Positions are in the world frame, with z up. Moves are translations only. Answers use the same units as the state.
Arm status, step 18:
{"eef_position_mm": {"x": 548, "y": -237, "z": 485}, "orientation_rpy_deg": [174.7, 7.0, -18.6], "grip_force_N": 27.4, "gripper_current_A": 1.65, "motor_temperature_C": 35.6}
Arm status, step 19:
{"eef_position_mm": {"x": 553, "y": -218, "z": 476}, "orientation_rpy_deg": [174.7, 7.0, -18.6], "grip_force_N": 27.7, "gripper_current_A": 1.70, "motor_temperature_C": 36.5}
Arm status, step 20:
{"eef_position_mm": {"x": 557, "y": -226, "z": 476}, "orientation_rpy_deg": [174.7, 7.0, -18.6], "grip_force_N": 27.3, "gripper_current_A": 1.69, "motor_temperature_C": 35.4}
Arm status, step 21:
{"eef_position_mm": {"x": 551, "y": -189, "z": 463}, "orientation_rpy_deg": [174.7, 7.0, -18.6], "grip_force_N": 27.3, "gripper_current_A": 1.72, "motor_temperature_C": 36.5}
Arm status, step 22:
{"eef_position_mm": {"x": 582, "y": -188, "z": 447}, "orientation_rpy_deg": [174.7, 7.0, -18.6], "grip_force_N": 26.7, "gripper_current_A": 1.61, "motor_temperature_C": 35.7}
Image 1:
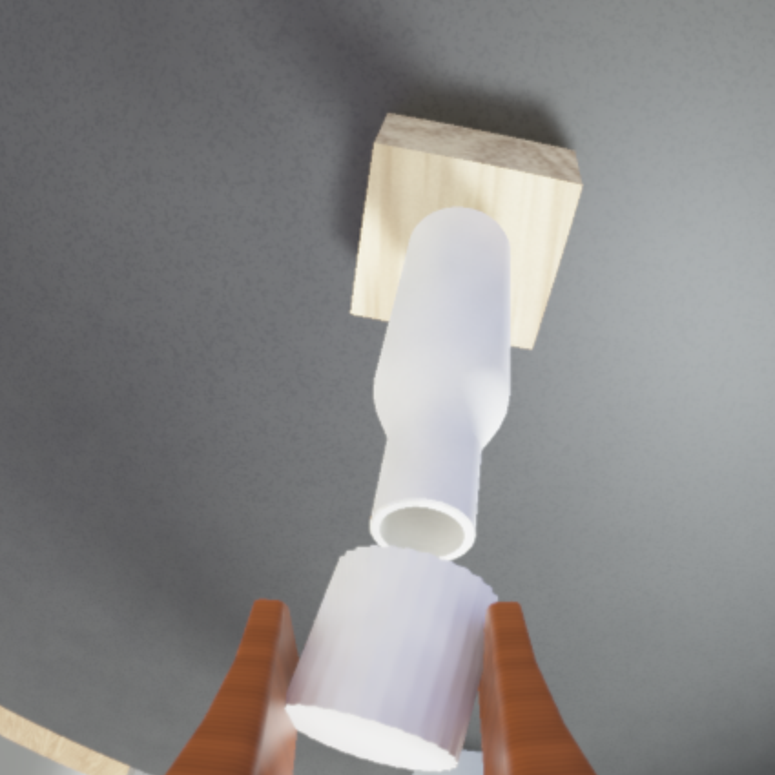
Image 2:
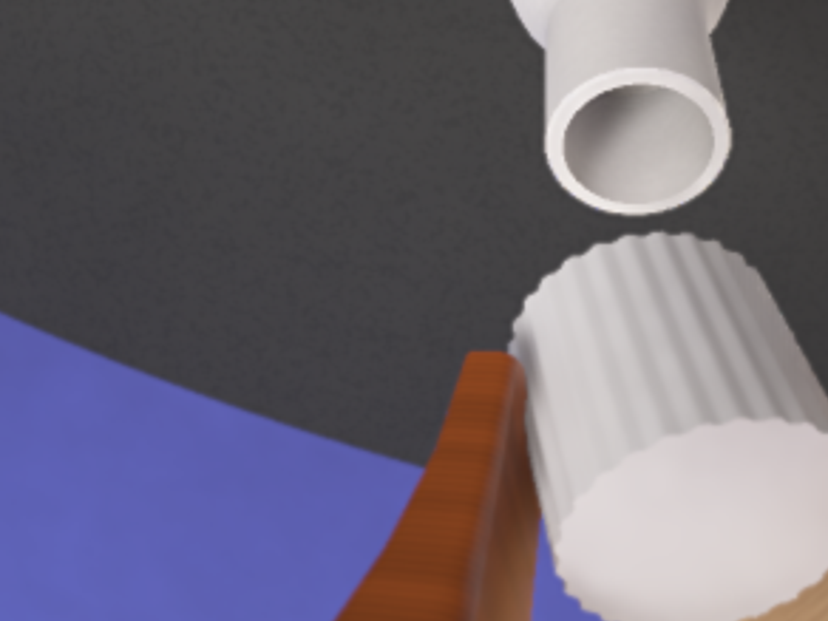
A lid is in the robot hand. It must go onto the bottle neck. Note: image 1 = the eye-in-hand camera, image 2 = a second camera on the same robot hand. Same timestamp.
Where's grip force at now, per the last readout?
26.7 N
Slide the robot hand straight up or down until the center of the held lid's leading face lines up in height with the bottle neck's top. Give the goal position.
{"x": 582, "y": -188, "z": 433}
